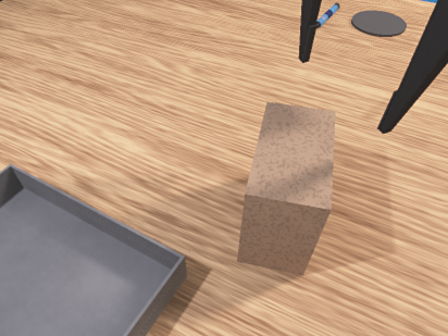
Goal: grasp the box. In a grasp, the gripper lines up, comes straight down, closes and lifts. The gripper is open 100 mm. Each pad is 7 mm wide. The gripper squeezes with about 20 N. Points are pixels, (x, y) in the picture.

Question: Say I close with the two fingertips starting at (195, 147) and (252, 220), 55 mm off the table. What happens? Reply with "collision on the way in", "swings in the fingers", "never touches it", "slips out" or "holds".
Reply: collision on the way in
